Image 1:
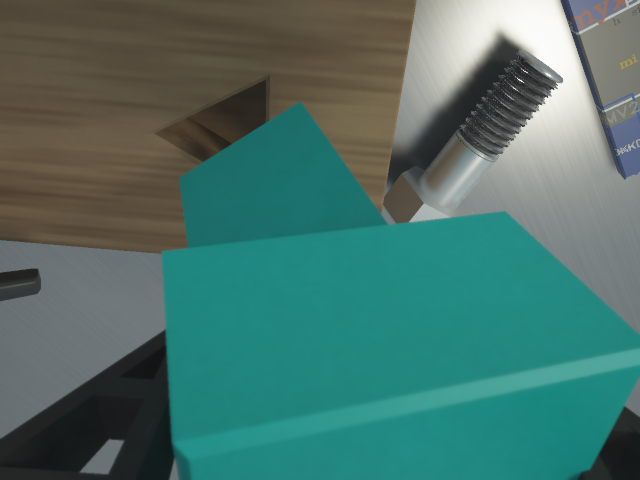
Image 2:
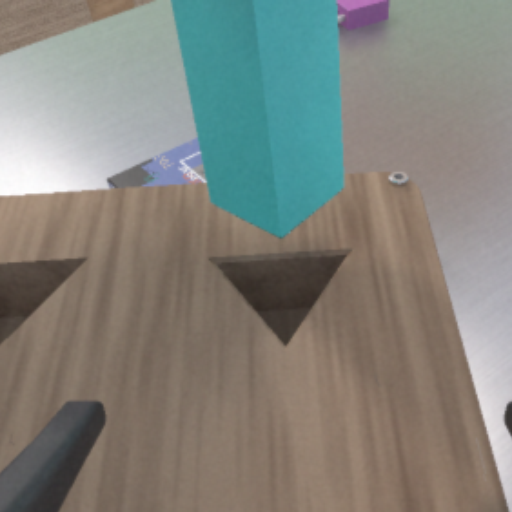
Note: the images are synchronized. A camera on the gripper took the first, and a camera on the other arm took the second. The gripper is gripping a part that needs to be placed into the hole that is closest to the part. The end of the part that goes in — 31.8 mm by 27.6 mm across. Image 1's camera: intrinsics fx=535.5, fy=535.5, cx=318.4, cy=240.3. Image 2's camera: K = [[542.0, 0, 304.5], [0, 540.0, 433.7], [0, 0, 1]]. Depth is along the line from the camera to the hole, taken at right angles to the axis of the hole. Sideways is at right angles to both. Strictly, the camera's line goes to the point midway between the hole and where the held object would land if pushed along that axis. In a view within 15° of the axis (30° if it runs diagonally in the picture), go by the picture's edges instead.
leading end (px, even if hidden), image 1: [259, 168]
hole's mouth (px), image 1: [227, 141]
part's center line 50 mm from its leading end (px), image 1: [315, 305]
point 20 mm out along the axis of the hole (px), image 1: [210, 180]
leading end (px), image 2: [279, 212]
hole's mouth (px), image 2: [282, 282]
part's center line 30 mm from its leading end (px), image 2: [260, 51]
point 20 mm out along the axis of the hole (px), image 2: [275, 208]
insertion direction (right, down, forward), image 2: [0.03, 0.52, 0.85]
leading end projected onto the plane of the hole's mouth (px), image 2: [282, 254]
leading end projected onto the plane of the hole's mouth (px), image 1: [266, 146]
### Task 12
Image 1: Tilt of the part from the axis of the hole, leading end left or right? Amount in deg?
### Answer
left, 16°
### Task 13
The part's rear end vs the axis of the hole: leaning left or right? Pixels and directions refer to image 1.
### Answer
right
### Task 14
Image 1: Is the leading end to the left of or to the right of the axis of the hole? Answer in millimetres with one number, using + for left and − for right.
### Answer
-9
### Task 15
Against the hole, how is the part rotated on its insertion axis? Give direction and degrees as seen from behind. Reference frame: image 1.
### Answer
Anticlockwise 2°
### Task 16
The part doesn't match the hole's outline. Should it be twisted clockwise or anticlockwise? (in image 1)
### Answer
clockwise
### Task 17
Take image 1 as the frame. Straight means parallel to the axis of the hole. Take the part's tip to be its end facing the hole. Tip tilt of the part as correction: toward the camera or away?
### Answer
As correction, the tip should be tilted 8° toward the camera.
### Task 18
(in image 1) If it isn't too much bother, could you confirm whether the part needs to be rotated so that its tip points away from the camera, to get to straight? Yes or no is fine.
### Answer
No
